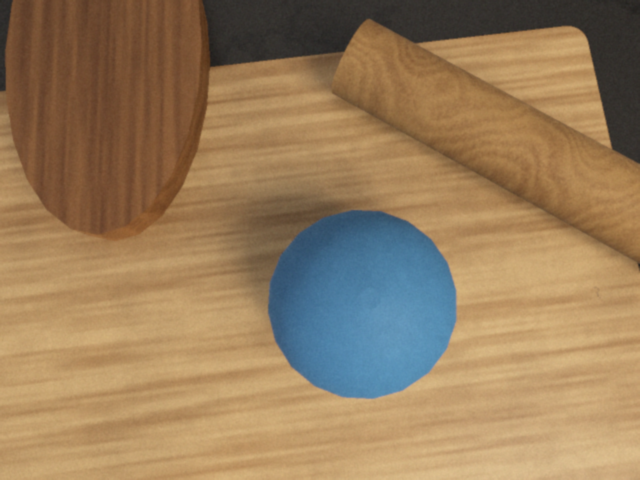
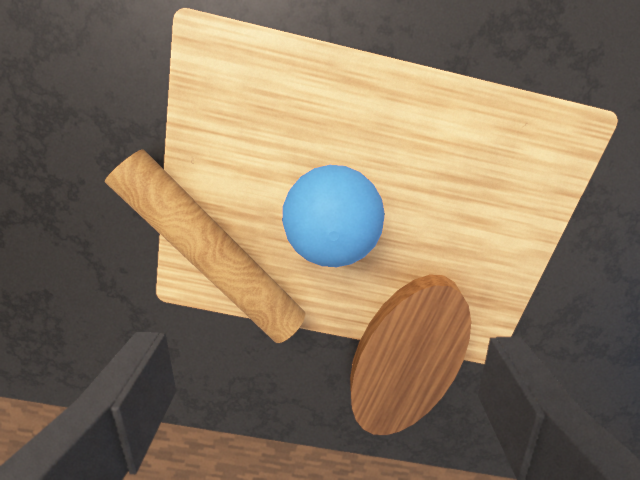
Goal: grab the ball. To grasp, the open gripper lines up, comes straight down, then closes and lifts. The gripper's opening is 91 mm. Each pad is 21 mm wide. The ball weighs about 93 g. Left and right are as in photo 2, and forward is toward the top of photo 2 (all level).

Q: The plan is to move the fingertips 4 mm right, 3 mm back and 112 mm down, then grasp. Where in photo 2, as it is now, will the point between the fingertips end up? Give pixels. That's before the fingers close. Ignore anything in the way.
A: [334, 231]

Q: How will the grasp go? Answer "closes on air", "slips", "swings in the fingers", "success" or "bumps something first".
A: closes on air
